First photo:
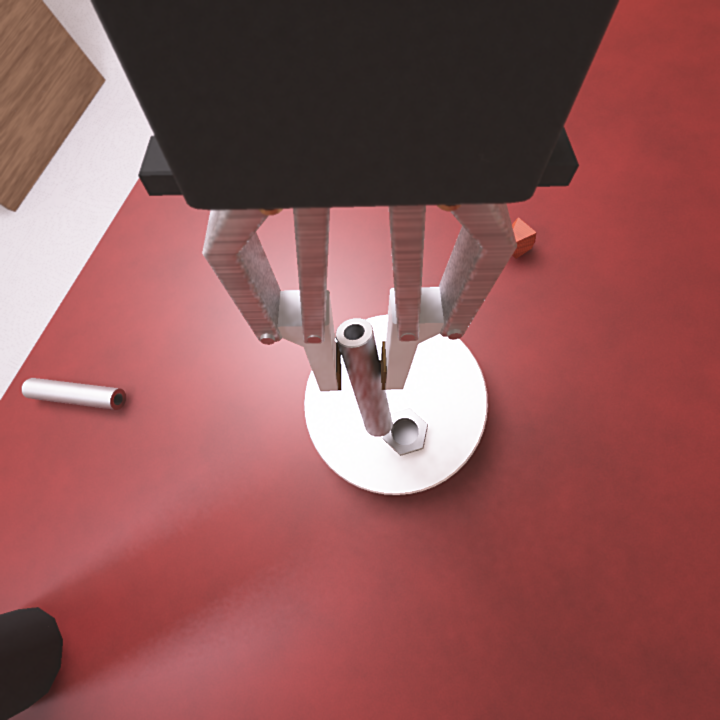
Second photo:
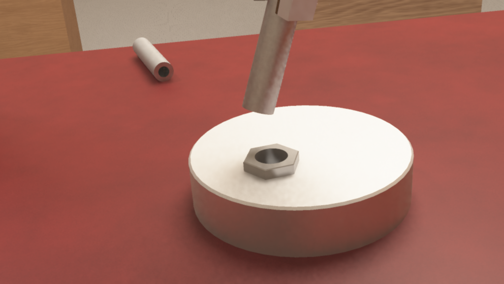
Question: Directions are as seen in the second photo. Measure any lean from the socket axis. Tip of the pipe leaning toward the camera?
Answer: Yes
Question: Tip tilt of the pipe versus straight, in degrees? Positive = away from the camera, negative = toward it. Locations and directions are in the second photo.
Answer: -12°
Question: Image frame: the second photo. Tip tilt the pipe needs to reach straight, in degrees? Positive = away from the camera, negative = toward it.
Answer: +12°
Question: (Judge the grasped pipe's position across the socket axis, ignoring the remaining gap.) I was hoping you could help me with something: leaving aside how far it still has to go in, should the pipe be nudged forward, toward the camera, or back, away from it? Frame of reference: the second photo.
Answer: forward
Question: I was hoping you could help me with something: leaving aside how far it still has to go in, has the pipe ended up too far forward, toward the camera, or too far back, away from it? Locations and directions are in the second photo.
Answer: back
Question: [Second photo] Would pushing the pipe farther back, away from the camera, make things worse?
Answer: Yes
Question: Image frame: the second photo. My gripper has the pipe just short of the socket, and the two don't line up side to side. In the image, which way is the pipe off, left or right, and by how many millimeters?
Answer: Left, 5.0 mm
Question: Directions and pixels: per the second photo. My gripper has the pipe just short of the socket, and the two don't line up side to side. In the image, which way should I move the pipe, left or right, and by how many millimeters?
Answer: Right, 5.0 mm
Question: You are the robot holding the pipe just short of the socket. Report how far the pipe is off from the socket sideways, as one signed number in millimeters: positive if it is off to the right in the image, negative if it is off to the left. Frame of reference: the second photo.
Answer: -5.0 mm
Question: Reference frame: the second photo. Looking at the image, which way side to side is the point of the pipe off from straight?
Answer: Left
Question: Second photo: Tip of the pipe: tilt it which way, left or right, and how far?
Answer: 17° to the right
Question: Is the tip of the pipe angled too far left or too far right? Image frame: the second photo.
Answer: Too far left
